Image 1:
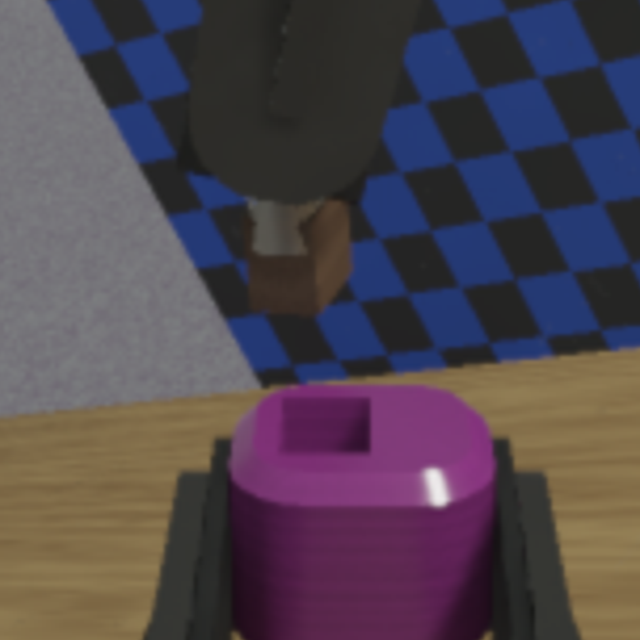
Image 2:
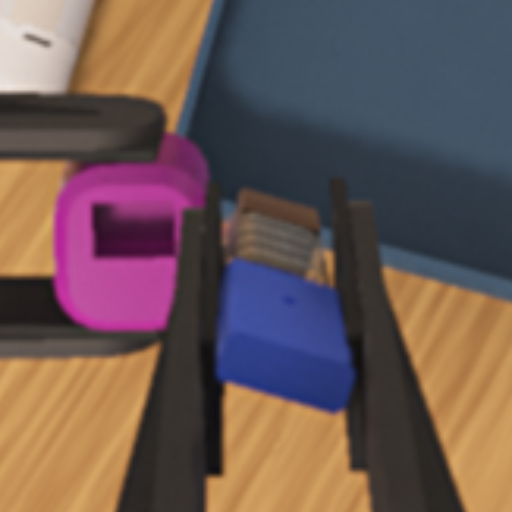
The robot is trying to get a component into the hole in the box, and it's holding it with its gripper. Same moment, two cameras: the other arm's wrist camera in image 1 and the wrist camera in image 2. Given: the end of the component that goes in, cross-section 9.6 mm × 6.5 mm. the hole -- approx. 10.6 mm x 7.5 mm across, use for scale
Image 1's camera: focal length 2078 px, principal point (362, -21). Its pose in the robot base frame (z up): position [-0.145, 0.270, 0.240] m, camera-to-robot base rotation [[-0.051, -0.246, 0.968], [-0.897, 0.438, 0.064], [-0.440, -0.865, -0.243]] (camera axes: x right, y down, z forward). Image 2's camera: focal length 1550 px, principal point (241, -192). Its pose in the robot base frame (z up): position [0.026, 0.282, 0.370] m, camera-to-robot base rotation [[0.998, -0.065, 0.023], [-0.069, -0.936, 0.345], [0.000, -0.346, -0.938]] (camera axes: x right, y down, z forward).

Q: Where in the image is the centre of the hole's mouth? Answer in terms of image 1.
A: (325, 424)
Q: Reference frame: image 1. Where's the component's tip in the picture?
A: (303, 292)
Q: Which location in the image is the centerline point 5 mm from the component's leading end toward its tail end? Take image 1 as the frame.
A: (298, 242)
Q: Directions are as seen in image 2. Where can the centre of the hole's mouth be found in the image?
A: (133, 230)
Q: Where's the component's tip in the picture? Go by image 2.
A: (271, 222)
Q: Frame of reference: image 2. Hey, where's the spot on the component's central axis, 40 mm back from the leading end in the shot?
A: (282, 341)
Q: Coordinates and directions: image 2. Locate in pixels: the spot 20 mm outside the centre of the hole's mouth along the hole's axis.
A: (126, 295)
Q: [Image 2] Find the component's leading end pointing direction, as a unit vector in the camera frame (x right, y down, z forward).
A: [-0.01, -0.02, 1.00]
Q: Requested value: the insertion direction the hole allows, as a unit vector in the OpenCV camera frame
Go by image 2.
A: [-0.03, -0.10, 0.99]
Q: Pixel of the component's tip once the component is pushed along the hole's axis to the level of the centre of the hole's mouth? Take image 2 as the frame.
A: (269, 209)
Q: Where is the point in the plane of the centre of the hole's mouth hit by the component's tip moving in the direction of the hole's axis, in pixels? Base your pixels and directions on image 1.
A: (303, 339)
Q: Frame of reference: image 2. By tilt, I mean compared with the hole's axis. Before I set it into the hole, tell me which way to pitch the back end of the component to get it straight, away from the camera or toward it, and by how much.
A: Away from the camera by 4.4°
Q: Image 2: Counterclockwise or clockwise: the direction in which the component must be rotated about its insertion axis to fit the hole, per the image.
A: counterclockwise
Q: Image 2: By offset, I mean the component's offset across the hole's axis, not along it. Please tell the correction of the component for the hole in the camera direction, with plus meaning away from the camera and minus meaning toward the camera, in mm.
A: +2 mm
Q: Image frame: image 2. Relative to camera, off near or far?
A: Near
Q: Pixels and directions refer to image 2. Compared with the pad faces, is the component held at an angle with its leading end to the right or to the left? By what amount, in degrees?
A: left, 1.1°
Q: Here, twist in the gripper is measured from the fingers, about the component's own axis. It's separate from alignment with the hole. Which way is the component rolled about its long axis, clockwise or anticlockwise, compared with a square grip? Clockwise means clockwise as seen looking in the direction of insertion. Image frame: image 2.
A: clockwise
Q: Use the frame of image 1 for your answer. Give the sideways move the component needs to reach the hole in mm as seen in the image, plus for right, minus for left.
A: +2 mm
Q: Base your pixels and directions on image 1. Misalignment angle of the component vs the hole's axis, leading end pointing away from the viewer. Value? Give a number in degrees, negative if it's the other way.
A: +1.1
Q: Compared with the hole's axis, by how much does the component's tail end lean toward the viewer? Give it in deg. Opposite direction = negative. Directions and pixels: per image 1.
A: +1.1
